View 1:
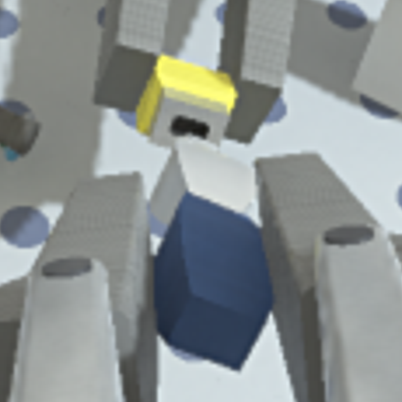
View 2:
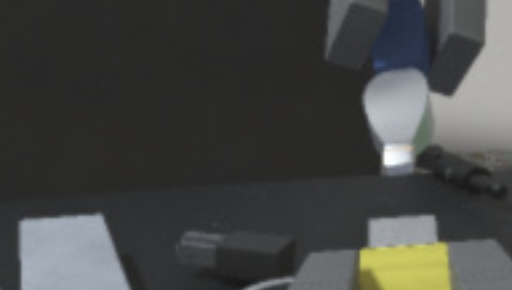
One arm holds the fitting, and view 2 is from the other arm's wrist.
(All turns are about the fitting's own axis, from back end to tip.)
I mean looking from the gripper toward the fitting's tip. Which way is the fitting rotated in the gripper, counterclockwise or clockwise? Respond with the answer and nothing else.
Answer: Clockwise
